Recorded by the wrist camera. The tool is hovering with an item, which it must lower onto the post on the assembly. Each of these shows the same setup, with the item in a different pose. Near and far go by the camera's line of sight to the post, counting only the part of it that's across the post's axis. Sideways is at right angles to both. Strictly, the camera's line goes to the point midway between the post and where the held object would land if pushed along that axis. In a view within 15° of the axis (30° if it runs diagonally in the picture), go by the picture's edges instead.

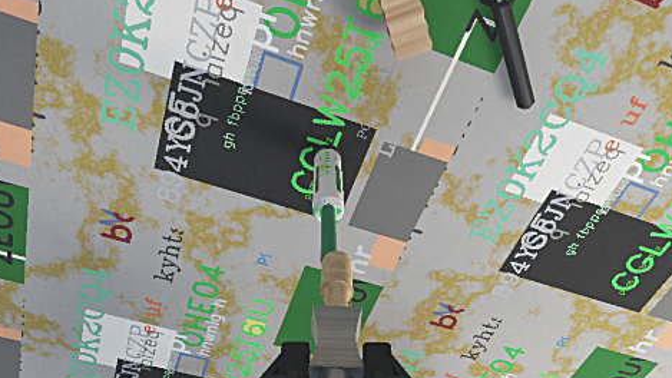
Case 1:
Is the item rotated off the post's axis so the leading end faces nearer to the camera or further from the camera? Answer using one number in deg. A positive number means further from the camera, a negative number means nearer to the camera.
0
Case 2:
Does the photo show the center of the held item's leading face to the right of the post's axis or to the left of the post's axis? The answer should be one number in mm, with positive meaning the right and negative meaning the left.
2.8
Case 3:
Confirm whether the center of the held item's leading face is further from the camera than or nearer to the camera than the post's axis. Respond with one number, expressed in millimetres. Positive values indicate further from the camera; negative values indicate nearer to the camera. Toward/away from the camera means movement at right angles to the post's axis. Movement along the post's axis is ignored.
-1.2
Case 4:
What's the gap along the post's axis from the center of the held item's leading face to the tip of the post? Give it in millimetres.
3.1 mm

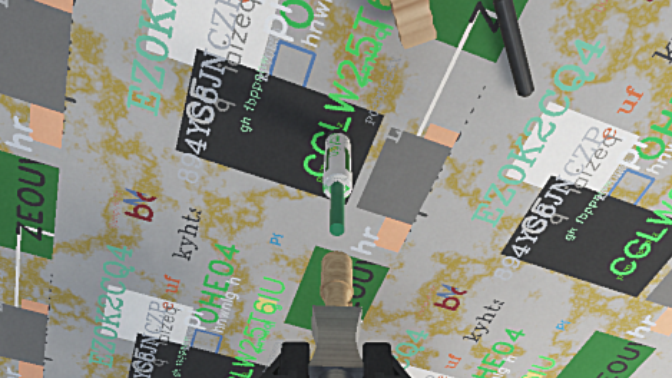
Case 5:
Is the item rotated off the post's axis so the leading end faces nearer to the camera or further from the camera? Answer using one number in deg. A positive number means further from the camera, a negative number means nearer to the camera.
0
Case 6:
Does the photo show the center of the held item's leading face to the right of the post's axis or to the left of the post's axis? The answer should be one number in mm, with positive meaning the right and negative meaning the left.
0.0
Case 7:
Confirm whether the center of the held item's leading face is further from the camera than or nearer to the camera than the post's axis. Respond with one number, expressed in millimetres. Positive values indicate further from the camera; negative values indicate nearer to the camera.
0.0
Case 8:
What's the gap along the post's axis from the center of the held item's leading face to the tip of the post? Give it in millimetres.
22.3 mm

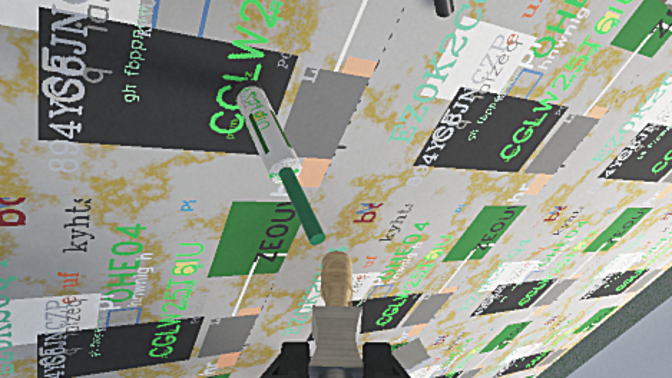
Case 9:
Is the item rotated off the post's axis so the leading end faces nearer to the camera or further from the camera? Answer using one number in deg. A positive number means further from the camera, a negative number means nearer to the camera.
25
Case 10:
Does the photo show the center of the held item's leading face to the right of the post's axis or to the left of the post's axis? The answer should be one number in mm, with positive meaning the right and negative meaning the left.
2.5
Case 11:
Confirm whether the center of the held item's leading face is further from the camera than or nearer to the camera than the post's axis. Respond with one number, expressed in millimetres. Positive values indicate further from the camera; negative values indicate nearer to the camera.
5.4
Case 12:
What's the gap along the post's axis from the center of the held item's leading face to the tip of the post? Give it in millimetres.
8.9 mm

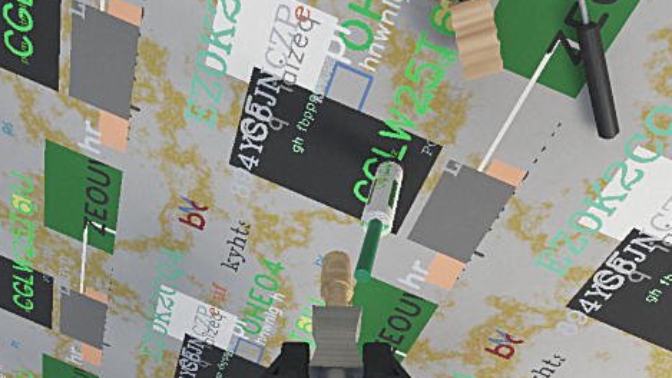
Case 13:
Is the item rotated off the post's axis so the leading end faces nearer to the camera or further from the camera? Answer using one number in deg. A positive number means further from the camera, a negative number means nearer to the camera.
3
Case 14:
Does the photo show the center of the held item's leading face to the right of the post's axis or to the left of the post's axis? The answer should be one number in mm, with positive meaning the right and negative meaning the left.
-10.1
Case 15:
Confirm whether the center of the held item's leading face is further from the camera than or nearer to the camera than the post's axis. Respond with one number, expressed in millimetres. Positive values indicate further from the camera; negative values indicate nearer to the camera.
-5.4
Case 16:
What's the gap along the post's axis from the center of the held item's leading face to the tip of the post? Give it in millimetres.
4.0 mm

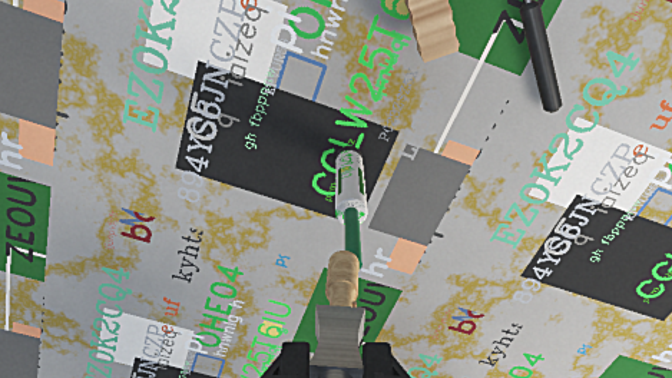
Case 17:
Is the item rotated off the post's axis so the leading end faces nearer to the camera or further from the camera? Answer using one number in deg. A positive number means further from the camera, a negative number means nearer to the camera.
0
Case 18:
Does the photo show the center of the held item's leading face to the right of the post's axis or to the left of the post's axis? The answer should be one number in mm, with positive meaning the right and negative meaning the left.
-3.5
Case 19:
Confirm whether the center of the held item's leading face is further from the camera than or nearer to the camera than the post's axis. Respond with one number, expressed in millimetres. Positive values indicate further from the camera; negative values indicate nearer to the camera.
-1.3
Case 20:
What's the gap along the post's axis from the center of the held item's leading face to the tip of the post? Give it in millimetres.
0.4 mm

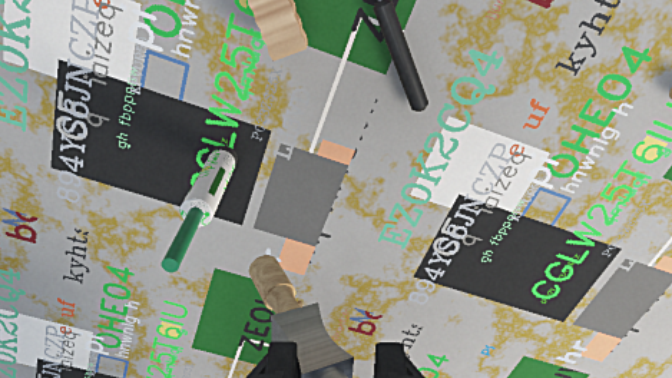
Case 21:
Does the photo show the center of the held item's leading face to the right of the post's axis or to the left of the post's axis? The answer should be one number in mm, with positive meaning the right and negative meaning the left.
30.4
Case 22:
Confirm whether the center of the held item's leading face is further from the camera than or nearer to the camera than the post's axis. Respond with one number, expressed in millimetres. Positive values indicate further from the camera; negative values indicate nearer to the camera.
-13.8
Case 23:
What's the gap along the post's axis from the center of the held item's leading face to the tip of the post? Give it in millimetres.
2.4 mm

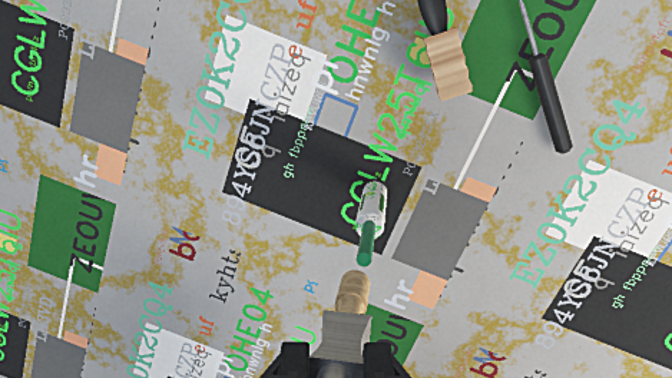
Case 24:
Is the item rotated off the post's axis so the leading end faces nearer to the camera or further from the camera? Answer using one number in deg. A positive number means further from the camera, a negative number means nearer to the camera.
0
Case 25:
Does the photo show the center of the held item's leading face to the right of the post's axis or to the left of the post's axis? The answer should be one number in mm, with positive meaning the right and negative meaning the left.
-1.6
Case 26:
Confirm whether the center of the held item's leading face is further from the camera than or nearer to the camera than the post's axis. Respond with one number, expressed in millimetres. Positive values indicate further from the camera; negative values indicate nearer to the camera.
0.3
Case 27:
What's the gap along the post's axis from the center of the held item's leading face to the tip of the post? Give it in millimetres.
19.7 mm

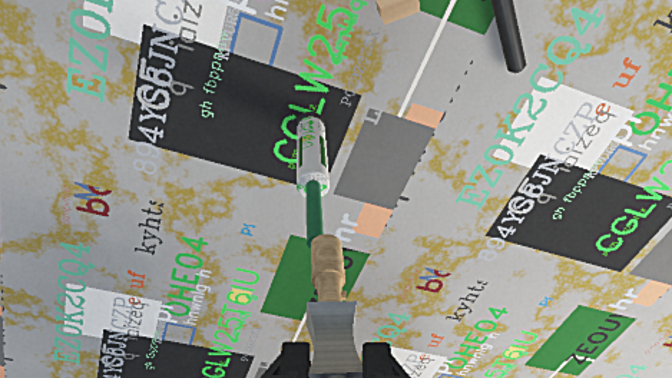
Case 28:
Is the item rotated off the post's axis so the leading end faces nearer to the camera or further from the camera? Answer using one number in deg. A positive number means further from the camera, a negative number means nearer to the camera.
-4
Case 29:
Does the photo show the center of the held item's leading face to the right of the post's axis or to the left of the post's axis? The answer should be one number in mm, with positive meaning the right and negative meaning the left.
3.7
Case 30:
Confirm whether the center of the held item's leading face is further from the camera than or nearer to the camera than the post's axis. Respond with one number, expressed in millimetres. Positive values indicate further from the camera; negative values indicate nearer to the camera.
-1.3
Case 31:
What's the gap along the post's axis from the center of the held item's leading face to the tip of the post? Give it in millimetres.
2.9 mm
